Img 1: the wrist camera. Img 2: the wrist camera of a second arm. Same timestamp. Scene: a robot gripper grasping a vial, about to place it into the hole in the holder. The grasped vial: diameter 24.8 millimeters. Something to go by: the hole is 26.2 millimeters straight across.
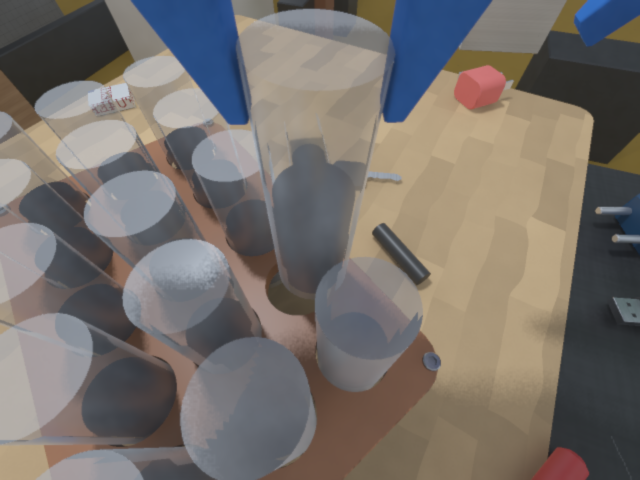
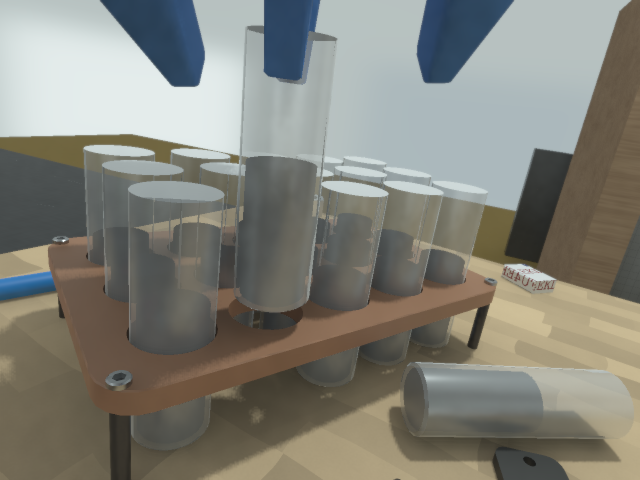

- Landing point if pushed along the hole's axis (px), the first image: (313, 279)
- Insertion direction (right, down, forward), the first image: [0.00, 0.56, 0.83]
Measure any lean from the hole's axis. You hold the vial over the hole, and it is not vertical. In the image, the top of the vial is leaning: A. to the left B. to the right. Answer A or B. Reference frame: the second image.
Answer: A
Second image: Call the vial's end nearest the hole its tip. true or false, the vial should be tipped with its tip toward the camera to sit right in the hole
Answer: true
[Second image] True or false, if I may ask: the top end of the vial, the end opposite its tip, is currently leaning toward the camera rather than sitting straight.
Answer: True
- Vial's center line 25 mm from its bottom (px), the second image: (277, 223)
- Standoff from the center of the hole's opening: 8.9 mm
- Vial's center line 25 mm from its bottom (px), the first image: (313, 232)
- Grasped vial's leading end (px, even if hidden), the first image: (312, 268)
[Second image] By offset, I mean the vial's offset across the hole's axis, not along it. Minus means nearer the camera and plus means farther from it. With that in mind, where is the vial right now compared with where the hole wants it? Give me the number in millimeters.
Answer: -6.0 mm
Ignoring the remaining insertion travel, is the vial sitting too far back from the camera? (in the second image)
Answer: No.
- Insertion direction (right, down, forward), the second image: [-0.13, 0.94, 0.31]
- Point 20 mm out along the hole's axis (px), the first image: (294, 258)
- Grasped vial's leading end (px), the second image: (271, 295)
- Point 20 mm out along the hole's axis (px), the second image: (271, 257)
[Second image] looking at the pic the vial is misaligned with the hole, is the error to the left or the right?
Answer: to the right
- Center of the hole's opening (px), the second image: (266, 310)
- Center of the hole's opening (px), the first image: (298, 283)
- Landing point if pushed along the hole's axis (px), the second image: (269, 318)
